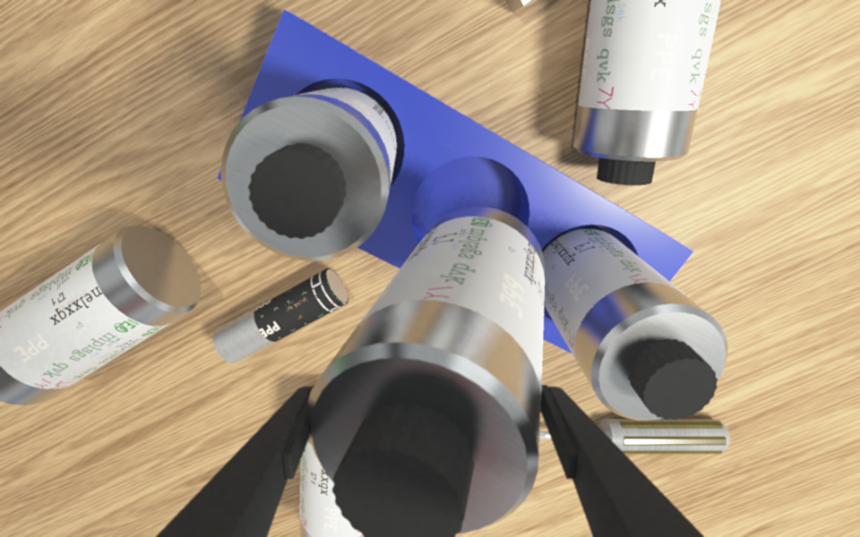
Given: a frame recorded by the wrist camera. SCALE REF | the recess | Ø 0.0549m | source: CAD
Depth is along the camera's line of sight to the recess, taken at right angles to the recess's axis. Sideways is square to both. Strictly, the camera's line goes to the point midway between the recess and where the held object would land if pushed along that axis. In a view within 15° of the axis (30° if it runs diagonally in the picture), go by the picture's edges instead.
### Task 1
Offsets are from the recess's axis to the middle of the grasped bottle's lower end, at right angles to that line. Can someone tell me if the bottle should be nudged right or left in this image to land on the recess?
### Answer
It should be nudged right.
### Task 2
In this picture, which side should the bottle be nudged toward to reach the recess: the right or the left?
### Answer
It should be nudged toward the right.
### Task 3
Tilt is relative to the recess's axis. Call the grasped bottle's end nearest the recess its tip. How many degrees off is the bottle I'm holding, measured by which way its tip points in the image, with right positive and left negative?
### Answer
14°
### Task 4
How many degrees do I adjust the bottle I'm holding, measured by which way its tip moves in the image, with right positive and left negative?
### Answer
-14°
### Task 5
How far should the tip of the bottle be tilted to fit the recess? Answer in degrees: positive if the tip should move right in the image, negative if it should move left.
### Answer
-14°
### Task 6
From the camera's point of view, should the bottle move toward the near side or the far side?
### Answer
Toward the near side.
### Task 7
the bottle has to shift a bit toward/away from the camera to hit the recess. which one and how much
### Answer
toward, 5 mm
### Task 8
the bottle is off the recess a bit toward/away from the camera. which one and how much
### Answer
away, 5 mm
